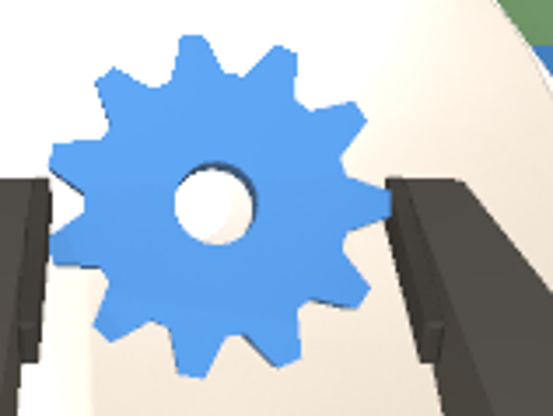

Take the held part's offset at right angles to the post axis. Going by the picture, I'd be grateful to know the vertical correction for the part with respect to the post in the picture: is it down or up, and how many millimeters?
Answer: Up, 1 mm

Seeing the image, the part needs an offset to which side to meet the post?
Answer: The left

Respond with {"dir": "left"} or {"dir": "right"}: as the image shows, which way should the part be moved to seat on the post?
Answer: {"dir": "left"}

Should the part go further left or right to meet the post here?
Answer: left
